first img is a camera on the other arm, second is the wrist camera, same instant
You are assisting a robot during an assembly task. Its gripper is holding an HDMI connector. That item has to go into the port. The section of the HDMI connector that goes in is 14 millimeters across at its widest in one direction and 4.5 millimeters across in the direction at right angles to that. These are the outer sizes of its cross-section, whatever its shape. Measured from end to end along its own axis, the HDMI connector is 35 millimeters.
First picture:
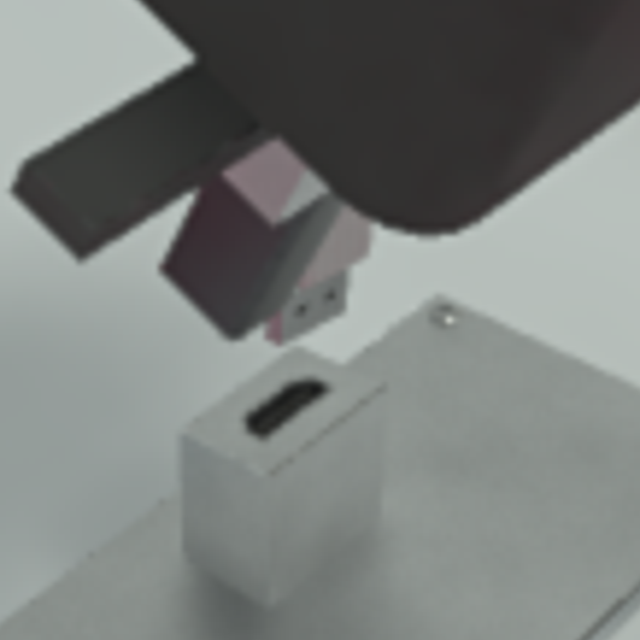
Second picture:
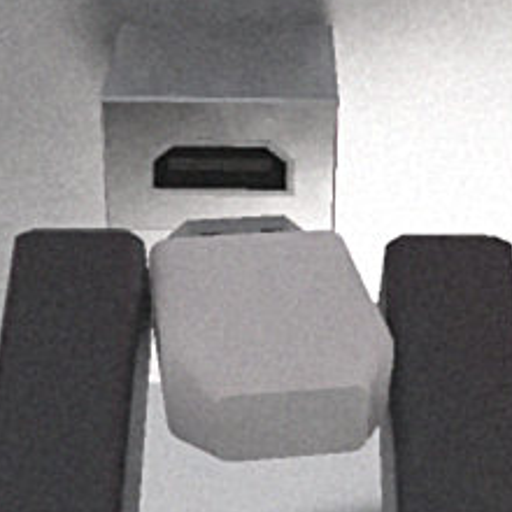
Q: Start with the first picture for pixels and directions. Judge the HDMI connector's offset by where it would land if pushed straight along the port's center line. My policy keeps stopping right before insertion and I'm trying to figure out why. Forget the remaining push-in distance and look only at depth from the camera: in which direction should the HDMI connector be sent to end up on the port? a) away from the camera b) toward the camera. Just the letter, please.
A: b
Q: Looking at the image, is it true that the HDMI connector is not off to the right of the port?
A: No
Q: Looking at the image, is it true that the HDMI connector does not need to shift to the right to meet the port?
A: Yes
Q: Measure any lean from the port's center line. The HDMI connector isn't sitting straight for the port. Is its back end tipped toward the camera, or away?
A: Away
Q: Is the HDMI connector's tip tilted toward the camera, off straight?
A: Yes.
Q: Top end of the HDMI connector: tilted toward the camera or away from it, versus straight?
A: Away
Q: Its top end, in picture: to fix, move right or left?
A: left
